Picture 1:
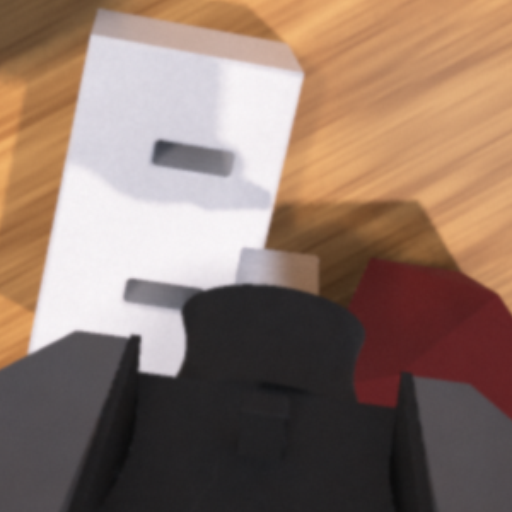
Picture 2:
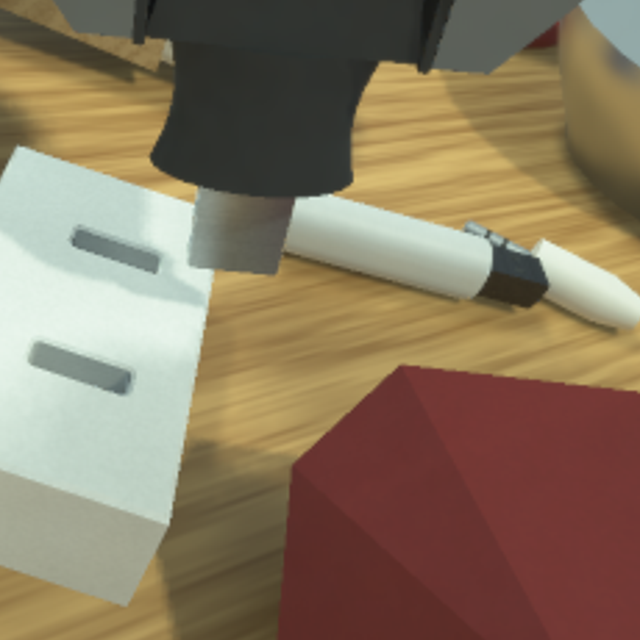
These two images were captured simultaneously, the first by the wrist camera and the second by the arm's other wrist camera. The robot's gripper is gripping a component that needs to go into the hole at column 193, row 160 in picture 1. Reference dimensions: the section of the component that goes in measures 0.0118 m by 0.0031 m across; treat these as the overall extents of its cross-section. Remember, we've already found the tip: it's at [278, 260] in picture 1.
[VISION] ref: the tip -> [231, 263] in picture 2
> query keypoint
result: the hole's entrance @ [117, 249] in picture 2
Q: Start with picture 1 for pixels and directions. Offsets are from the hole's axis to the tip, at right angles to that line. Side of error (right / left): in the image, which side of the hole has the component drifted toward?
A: Right
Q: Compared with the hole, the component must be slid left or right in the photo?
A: Left
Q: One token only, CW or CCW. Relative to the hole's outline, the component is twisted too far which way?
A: CCW
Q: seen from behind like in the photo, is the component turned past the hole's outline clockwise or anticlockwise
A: anticlockwise
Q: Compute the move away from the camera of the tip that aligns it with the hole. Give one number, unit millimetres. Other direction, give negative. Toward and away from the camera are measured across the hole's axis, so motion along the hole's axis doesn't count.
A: -13.6
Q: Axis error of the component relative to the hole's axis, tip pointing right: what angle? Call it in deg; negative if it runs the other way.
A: 10.9
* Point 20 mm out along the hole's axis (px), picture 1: [199, 218]
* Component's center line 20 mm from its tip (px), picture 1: [270, 343]
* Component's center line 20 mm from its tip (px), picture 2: [256, 140]
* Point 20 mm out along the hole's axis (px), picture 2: [156, 138]
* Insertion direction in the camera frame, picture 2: [-0.27, 0.76, 0.60]
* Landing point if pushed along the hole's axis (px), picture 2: [205, 321]
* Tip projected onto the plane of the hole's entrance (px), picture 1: [269, 225]
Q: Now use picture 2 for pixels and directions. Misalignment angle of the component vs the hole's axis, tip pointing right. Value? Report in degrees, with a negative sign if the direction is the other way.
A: 10.0
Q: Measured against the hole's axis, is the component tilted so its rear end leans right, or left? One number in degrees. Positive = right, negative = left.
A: -10.0
